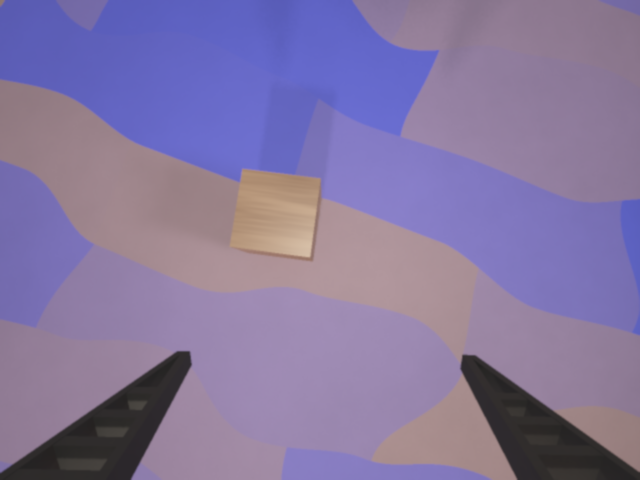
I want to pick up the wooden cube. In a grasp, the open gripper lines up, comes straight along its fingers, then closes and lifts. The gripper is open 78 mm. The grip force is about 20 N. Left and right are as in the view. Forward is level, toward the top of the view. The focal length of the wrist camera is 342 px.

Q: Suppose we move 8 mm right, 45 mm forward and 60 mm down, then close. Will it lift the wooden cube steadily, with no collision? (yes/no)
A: no

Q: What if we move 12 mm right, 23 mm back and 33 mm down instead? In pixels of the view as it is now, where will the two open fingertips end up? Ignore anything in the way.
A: (254, 401) and (461, 405)

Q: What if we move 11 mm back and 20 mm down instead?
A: (212, 376) and (439, 379)

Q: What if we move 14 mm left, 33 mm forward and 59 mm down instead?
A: (213, 258) and (378, 260)

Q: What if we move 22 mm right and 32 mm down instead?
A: (280, 339) and (486, 342)

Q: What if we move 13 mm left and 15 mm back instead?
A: (143, 411) and (417, 416)

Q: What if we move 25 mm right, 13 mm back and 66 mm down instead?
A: (295, 355) and (460, 358)

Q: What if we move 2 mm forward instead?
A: (191, 350) and (460, 353)
